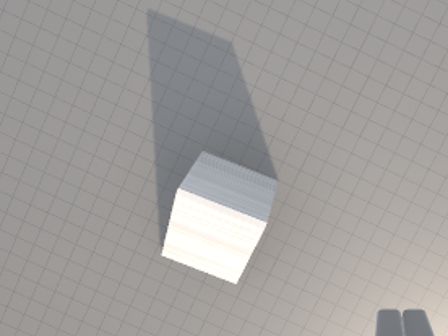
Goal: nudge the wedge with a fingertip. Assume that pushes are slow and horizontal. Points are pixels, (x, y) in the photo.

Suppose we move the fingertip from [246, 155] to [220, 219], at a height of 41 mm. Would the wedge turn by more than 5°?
No.
